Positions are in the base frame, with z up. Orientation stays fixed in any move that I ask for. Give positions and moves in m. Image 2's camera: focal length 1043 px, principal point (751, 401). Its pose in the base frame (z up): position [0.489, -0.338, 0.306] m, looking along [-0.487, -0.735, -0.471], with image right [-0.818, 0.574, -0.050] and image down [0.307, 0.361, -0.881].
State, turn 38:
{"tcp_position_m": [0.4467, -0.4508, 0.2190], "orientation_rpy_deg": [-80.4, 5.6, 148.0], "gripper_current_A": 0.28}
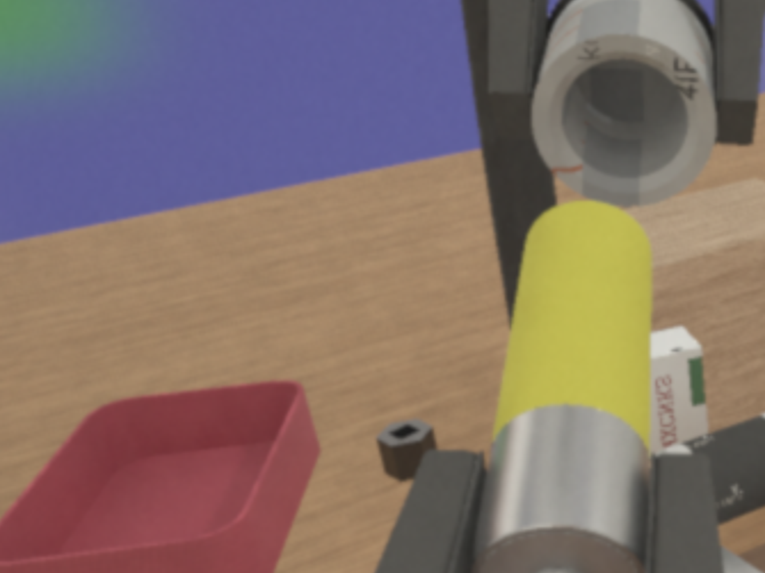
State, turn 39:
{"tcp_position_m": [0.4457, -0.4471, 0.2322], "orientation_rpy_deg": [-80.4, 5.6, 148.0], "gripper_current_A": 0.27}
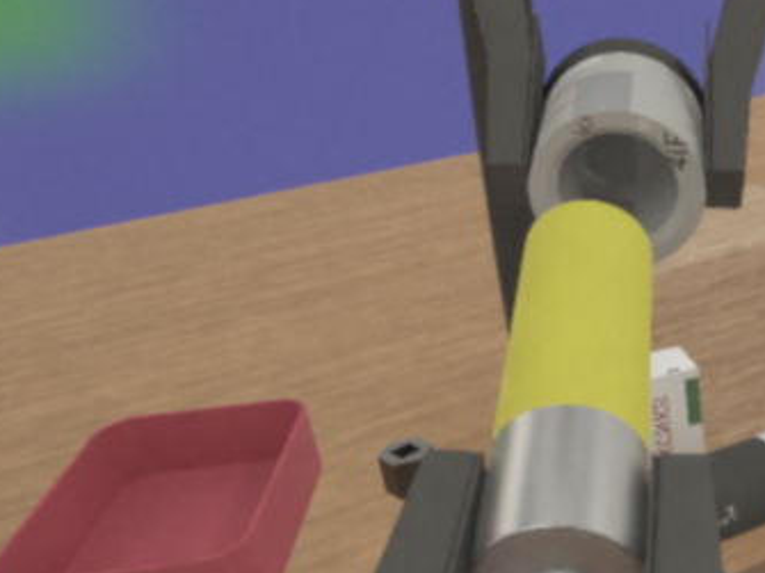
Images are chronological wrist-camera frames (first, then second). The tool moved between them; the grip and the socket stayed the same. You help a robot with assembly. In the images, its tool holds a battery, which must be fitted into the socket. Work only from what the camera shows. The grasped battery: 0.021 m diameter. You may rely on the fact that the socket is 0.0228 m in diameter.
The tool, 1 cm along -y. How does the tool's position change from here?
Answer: [0.0000, -0.0100, 0.0000]

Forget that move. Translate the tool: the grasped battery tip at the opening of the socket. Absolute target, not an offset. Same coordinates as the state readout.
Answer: [0.4299, -0.4654, 0.2351]
